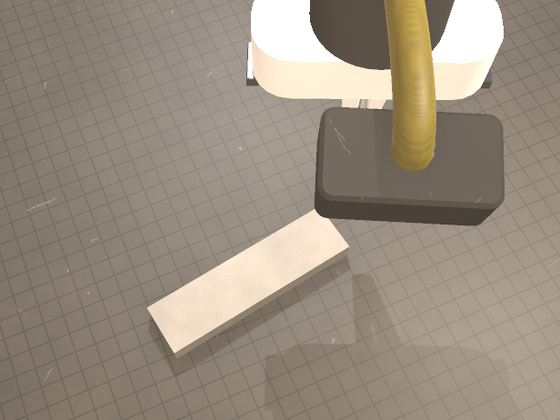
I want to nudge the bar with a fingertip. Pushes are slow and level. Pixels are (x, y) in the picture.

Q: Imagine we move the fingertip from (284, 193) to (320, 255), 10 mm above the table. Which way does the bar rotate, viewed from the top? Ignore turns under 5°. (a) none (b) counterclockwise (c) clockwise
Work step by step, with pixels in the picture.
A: In the picture, it goes mostly down.
The center of mass is at (250, 280).
The push's line passes right of the center of mass.
Pushing down, right of the center of mass, turns it clockwise.
Answer: c
